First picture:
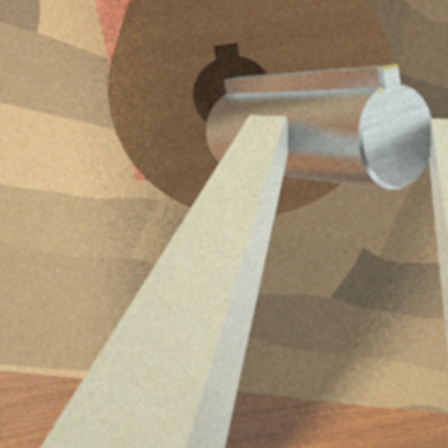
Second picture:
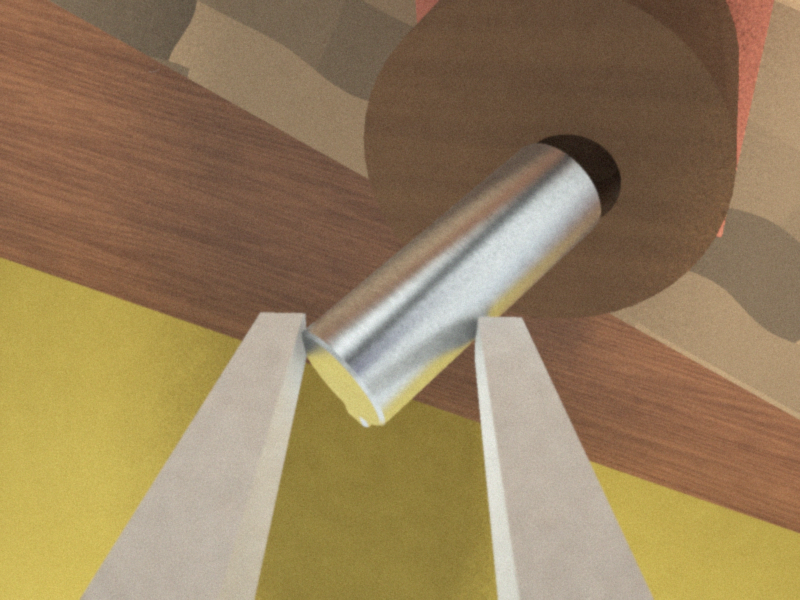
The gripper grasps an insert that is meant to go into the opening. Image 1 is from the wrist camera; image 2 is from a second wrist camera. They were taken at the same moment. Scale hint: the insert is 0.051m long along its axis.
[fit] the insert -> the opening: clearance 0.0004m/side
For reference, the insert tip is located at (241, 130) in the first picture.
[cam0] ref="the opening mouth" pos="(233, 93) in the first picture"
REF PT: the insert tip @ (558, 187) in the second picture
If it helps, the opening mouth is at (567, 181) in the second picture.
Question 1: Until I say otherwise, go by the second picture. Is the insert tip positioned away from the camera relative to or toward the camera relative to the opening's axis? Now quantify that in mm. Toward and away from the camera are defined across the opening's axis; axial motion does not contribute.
5.1 mm toward

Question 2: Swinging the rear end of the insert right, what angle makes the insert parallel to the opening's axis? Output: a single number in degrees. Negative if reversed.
24

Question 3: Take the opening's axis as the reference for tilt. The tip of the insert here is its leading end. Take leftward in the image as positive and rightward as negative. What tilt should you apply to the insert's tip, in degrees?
24°

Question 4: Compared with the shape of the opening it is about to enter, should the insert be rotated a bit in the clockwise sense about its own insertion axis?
No

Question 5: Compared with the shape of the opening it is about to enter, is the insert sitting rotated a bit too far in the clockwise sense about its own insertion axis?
Yes

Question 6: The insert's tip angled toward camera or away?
toward

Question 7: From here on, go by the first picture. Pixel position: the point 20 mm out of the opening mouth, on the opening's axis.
(242, 122)

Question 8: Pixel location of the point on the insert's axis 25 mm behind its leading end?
(307, 132)

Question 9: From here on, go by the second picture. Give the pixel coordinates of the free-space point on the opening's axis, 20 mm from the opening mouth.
(546, 240)

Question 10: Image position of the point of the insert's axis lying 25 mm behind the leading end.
(459, 275)

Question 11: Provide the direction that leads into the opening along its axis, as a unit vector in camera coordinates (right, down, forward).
[0.34, -0.60, 0.72]

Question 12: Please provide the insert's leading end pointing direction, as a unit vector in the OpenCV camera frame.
[0.71, -0.62, 0.33]

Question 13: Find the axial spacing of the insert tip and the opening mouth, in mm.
11.4

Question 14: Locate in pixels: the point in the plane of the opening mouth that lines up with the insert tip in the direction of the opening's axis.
(570, 156)

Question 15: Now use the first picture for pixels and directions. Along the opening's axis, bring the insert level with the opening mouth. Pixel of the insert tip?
(235, 113)

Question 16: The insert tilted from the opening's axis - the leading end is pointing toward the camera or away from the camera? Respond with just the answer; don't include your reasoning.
away

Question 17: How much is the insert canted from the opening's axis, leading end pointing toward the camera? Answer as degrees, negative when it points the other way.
-10
